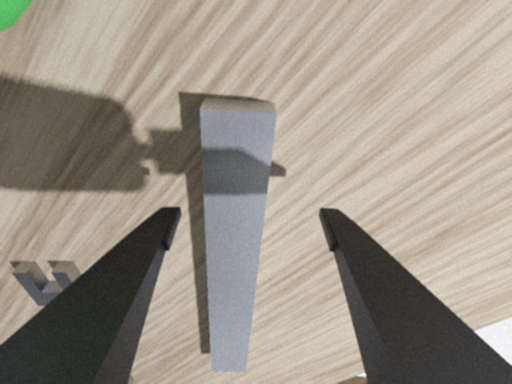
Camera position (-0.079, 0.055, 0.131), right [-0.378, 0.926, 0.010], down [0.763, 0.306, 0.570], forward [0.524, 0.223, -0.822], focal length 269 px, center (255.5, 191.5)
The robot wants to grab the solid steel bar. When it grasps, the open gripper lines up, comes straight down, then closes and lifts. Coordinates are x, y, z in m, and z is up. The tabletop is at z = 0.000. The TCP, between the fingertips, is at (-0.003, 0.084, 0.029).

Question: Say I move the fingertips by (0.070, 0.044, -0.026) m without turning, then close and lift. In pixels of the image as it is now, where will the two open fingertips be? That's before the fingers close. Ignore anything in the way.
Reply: (226, 275) and (316, 275)

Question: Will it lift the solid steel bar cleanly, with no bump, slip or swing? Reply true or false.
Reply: false
